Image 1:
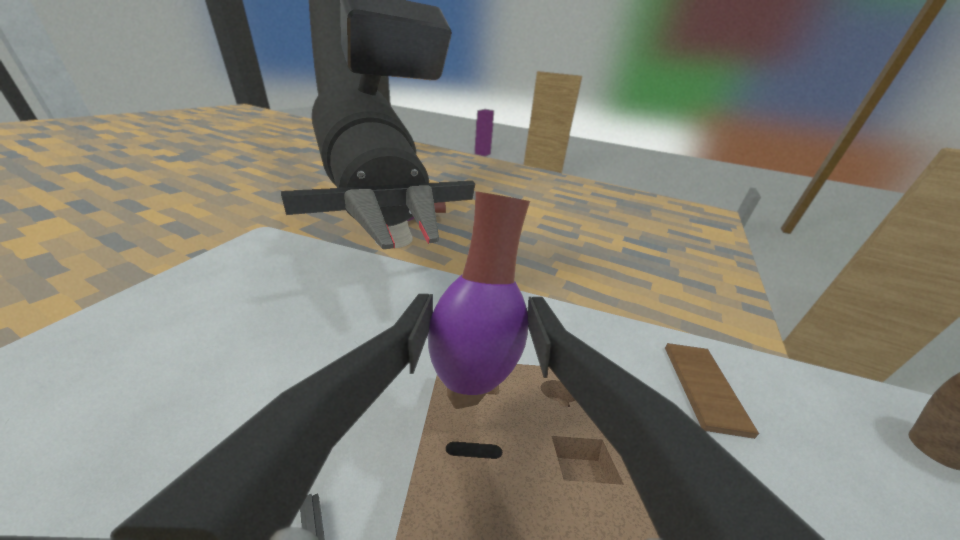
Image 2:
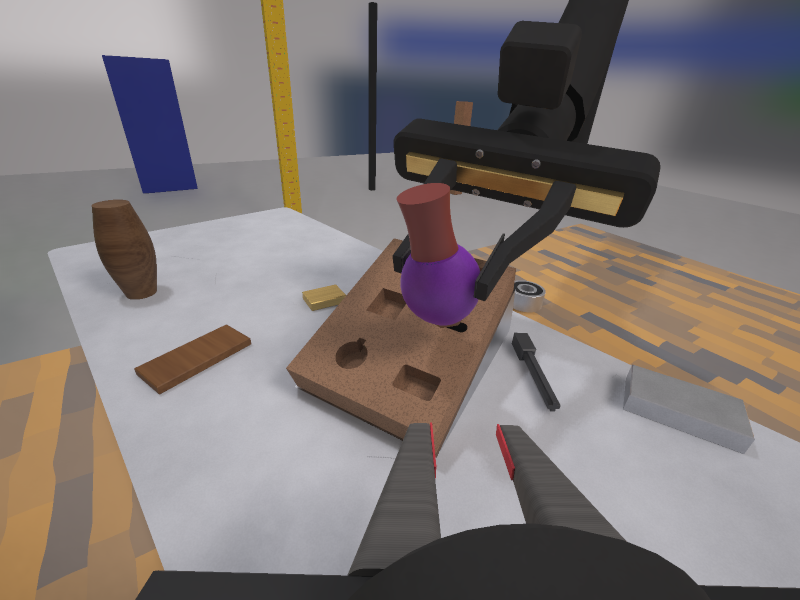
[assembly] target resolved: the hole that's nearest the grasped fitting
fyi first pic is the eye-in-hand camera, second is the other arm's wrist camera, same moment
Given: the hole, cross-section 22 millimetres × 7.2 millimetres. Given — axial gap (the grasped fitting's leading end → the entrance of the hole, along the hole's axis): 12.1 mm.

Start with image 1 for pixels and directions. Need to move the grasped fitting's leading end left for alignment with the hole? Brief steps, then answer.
Tip at (466, 405), hole at (474, 449)
Gap along the axis ≈ 12.1 mm
Pushed straight in, it lands at (464, 430)
Its miss has a component of 11.6 px left
Scale that way ≈ 2.52 px/mm
Offset = 11.6 / 2.52 = 4.6 mm
Final answer: No

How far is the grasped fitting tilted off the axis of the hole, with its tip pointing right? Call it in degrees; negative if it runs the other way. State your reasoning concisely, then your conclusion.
Tip at (466, 405)
50 mm back along its center line: (487, 286)
If it were straight, that would be at (475, 286)
The difference has a component of 11.7 px right
At about 2.72 px/mm, that's 11.7 / 2.72 = 4.3 mm
Its rear end leans asin(4.3 / 50) = 5° that way, so its tip points left
Final answer: -5

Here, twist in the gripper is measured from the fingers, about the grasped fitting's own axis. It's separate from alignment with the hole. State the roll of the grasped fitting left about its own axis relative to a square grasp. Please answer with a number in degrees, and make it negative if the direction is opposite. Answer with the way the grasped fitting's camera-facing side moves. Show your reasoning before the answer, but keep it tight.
Across its tip, its midline runs from (454, 407) to (477, 402)
Square in the fingers, that would run from (452, 403) to (479, 407)
So it's rolled about 31° right
Final answer: -31

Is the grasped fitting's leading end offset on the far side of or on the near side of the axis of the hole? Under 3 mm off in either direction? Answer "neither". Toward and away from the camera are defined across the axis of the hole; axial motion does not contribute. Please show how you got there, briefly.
Image 1: tip at (466, 405), hole at (474, 449)
Image 2: tip at (449, 325), hole at (449, 323)
Let g be the gap along the axis, d the offset away from image 1's camera, and s the offset to the right in image 1
s ≈ -4.6 mm
In image 1 it looks 15.4 mm out along the axis: 0.74 g + 0.68 d + 0.01 s = 15.4
In image 2 it looks -0.7 mm out along the axis: 0.63 g - 0.69 d + 0.36 s = -0.7
Solving: g = 12.0 mm, d = 9.6 mm
Final answer: Far side

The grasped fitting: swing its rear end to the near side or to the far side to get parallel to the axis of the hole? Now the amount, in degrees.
Near side, 2°

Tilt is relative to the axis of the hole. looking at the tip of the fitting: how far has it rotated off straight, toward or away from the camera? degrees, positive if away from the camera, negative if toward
-2°

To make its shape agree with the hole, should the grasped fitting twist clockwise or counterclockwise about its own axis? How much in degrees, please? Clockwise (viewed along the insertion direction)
Clockwise, 31°

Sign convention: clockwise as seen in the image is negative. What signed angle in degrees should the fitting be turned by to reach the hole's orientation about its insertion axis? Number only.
-31

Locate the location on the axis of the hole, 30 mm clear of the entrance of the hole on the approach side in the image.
(480, 380)

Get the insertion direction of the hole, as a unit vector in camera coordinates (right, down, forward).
[-0.08, 0.97, 0.24]

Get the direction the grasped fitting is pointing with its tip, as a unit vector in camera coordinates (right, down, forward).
[-0.17, 0.96, 0.21]

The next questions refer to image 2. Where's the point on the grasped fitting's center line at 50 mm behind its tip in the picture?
(435, 256)

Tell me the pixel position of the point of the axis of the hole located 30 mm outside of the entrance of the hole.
(448, 288)

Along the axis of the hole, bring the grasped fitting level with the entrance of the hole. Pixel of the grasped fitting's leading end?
(449, 338)
